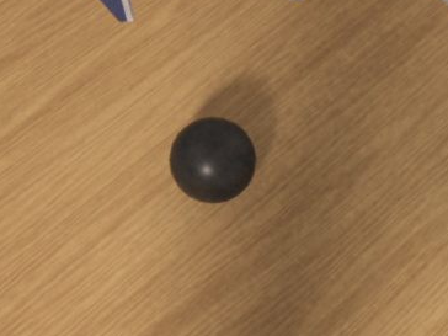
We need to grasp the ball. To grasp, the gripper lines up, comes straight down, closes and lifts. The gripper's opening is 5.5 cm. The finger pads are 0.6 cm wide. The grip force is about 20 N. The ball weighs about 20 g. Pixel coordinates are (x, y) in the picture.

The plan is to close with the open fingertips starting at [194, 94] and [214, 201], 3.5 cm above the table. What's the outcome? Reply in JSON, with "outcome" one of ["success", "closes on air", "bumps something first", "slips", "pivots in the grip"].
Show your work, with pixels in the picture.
Way in: clear.
The fingers overlap it by 0.6 cm from their tips.
They meet a corner or a slope.
That's too steep for friction to hold.
Answer: {"outcome": "slips"}
